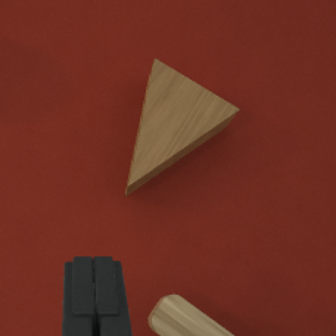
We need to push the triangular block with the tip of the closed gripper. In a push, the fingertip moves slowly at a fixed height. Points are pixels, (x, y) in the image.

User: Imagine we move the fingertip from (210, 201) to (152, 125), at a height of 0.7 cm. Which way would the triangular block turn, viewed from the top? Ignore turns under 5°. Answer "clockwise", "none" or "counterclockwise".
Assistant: clockwise
